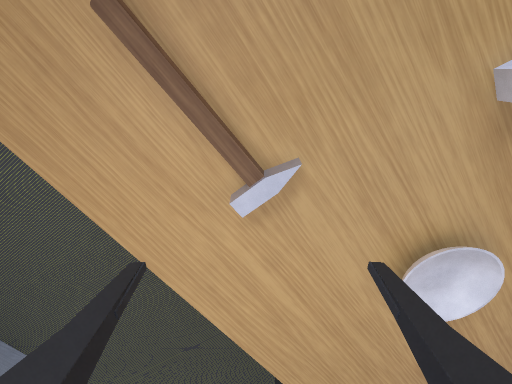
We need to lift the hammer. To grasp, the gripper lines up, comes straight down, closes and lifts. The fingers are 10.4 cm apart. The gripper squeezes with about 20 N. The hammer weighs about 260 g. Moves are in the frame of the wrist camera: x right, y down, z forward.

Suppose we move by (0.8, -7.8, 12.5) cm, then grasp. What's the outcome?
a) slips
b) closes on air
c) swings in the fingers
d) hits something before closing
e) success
e

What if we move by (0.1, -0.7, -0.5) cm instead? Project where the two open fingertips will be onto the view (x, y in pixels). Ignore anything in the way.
(144, 251) and (375, 251)

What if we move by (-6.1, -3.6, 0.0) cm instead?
(15, 188) and (237, 188)
